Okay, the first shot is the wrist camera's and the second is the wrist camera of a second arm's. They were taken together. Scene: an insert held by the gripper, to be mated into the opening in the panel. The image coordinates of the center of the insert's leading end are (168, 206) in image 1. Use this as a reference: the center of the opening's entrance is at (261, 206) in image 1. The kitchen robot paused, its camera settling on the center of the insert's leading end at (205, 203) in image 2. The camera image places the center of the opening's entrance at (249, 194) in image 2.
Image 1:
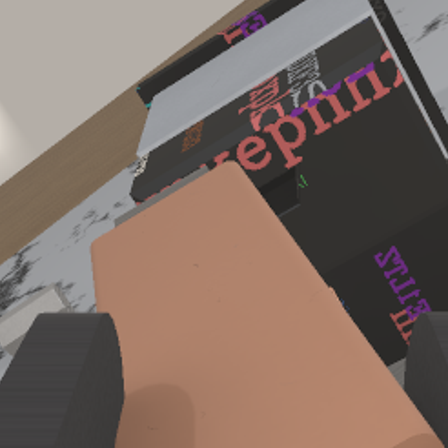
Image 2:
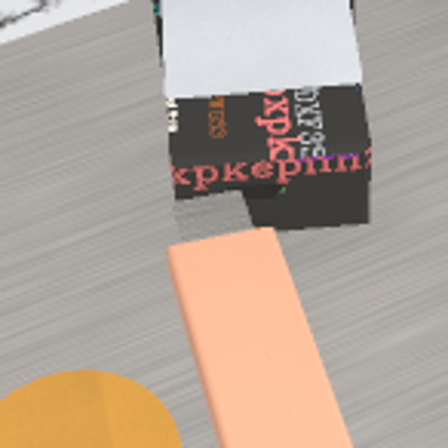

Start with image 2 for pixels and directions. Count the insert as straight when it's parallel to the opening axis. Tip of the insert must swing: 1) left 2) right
2
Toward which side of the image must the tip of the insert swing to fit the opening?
Right
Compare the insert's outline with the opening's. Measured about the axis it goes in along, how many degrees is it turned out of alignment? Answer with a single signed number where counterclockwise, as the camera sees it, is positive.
-3 degrees
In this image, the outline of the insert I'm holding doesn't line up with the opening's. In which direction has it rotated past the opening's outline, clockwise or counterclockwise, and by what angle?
Clockwise, 3°.
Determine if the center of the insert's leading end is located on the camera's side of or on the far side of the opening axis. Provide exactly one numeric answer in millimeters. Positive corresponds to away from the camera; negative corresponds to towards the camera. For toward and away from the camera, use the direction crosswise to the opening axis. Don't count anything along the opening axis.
-9
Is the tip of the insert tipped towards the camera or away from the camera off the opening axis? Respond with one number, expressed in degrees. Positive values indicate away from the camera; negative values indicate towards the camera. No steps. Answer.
0
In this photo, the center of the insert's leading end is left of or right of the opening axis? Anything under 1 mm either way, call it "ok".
Left
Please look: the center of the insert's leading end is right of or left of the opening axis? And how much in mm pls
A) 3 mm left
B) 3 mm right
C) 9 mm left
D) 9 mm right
C
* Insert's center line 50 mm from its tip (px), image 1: (221, 344)
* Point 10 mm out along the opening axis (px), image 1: (262, 233)
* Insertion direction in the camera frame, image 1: [0.00, -0.52, 0.86]
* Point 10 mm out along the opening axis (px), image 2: (252, 232)
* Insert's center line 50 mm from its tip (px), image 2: (276, 420)
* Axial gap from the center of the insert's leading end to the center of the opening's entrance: 10 mm
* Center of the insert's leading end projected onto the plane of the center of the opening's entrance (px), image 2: (203, 166)
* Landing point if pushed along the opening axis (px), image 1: (172, 181)
